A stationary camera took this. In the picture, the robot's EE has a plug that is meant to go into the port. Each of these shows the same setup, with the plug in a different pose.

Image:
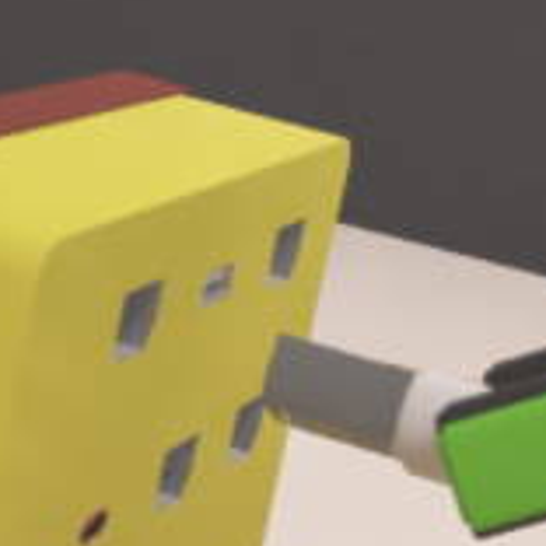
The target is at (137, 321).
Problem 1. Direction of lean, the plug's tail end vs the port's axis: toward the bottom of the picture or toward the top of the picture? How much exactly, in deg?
1 deg down
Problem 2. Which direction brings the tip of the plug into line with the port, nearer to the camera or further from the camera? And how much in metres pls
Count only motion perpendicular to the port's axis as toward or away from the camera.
0.002 m nearer

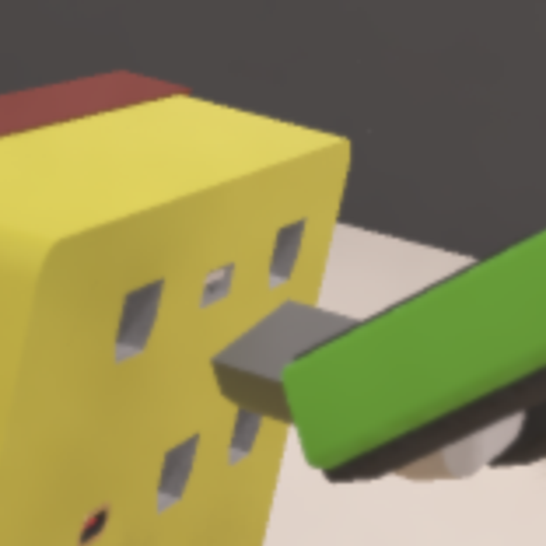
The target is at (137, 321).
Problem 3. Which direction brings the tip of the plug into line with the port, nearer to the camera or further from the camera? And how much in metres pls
0.003 m nearer

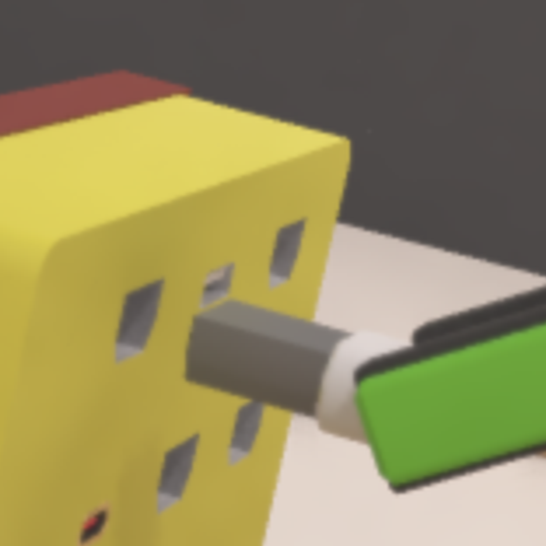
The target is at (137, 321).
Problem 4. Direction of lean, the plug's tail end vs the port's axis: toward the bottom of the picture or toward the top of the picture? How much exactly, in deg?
0 deg
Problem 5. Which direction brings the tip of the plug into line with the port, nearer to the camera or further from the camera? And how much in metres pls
0.000 m

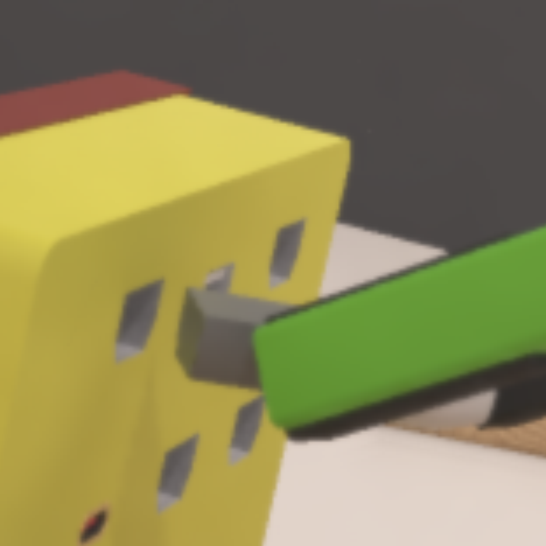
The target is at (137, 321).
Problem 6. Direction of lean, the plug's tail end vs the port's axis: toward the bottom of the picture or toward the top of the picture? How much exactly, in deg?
6 deg up
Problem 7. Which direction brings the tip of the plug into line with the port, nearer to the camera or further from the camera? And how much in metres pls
0.003 m further

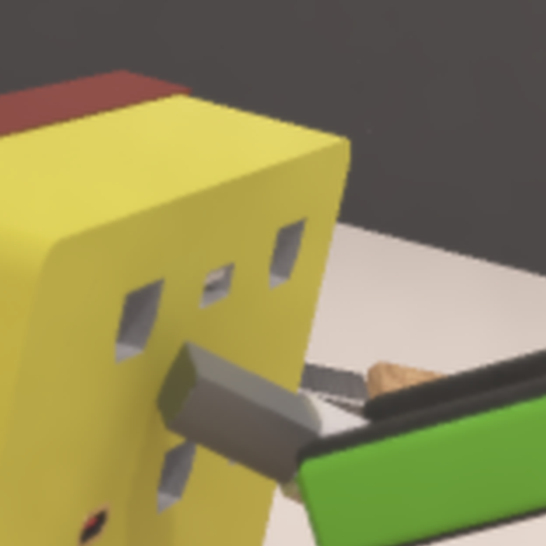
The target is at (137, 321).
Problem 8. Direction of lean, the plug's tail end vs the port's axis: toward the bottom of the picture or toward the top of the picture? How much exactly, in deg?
9 deg down
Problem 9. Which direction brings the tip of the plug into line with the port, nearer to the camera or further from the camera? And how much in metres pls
0.010 m nearer

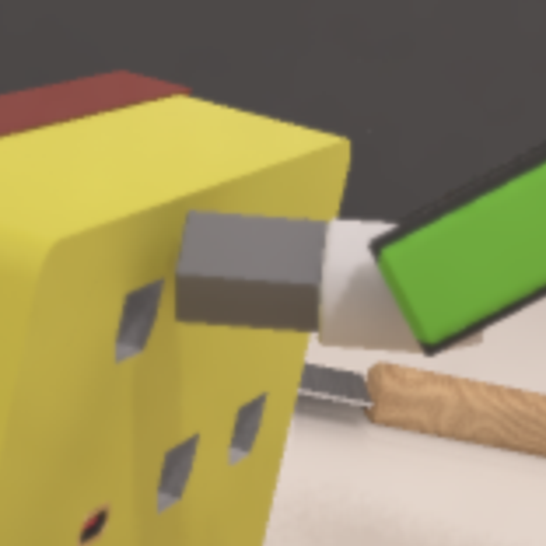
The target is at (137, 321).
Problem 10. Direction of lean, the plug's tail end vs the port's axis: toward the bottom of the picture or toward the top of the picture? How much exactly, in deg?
11 deg up

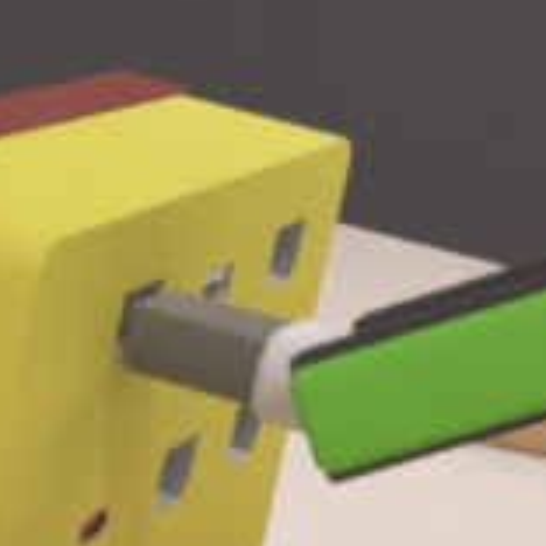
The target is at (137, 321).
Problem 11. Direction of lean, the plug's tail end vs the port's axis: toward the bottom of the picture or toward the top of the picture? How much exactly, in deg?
0 deg
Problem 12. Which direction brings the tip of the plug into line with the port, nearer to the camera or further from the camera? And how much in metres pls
0.003 m further

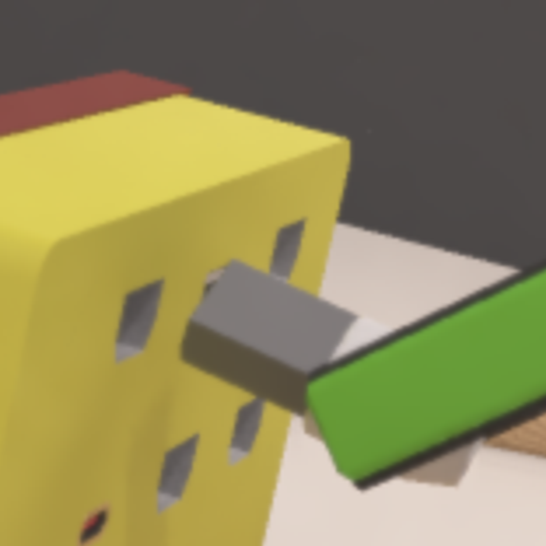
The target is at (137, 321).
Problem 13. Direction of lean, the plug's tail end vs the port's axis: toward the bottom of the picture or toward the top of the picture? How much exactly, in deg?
9 deg down
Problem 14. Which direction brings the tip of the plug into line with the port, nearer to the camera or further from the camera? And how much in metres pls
0.003 m nearer
